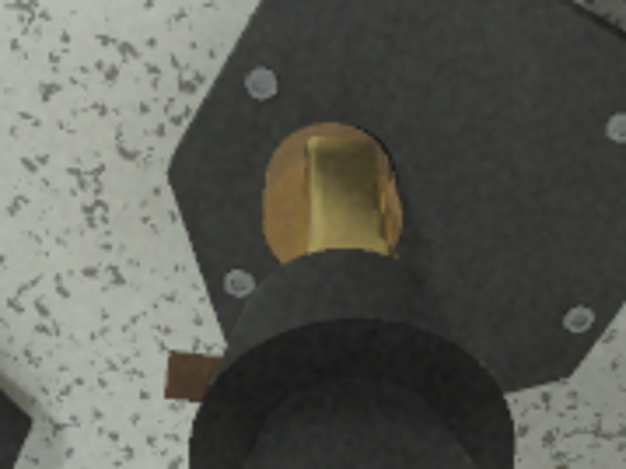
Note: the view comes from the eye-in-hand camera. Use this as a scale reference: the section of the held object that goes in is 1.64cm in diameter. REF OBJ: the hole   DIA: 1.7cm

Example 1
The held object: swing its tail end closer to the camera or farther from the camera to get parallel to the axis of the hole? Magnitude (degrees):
1 degree farther

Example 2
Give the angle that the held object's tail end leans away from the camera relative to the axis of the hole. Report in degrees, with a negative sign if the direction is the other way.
-1

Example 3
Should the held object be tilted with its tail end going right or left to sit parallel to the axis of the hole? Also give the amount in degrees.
3 degrees left

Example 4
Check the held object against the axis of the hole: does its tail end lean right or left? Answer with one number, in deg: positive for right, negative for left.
3

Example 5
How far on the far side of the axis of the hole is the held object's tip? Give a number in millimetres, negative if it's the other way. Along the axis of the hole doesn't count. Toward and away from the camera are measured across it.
-4

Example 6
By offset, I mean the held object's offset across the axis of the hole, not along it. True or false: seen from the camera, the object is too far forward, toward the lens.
True

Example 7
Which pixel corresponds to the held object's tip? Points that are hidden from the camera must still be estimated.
[329, 181]

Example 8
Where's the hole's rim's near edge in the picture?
[337, 122]

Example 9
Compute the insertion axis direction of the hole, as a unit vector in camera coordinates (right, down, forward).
[0.00, -0.20, 0.98]

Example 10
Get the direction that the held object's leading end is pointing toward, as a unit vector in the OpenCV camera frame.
[-0.05, -0.17, 0.98]

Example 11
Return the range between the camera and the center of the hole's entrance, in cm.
15.9 cm

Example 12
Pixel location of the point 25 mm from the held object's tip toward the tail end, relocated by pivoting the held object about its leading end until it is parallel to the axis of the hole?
[325, 269]

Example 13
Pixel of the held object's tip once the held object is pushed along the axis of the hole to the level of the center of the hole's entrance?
[330, 151]
